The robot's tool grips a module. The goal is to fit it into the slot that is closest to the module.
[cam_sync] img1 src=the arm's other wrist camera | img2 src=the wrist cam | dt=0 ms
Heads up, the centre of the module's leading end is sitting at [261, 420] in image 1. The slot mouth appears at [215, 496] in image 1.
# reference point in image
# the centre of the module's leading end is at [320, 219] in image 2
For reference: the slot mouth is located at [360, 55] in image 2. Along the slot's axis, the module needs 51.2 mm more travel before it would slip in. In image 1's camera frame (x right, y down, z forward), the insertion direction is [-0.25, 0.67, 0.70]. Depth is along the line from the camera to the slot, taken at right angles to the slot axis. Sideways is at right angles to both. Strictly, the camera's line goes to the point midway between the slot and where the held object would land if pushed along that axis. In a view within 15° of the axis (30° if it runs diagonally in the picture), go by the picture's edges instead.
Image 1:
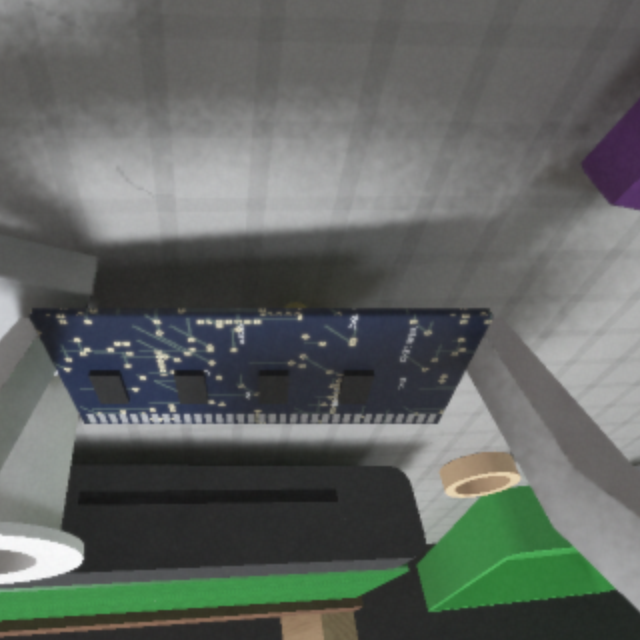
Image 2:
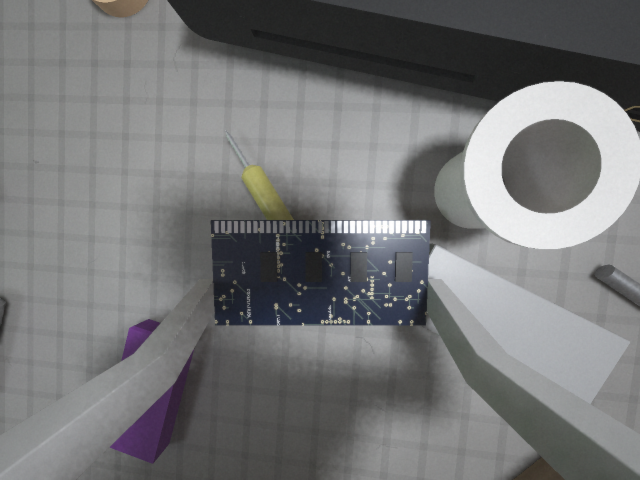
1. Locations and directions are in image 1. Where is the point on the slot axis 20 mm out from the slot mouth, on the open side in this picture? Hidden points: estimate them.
[231, 469]
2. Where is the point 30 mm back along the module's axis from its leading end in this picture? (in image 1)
[261, 327]
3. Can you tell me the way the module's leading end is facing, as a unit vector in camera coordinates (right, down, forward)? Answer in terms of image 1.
[0.00, 0.71, 0.71]
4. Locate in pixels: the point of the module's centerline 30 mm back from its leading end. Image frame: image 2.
[320, 313]
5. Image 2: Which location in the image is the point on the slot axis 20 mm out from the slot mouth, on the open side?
[343, 121]
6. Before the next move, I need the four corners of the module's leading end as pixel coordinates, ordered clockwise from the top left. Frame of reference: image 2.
[214, 219], [216, 219], [424, 219], [426, 219]
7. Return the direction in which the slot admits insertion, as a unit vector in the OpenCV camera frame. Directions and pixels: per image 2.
[0.25, -0.97, -0.07]
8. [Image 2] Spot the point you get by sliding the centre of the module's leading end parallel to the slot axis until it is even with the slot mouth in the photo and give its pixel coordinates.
[364, 51]
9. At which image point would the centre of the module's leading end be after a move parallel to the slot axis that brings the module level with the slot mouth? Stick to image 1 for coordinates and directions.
[212, 504]
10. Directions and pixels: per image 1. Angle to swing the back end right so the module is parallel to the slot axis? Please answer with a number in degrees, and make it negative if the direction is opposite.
+13
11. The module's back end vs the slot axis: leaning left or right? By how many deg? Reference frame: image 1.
left, 13°
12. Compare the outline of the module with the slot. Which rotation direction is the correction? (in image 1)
Counterclockwise
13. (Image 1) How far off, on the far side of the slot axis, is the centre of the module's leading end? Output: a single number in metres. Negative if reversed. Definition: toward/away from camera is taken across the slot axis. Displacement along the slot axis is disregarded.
-0.0022
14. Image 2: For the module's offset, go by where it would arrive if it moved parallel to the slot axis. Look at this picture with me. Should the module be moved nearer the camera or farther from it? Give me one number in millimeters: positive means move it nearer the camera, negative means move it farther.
-2.0 mm
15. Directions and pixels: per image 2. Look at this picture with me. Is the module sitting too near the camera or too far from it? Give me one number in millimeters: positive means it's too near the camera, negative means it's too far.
+2.0 mm
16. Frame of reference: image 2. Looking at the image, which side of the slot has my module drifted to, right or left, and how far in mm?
Right, 0.9 mm
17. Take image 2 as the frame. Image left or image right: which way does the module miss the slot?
Image right
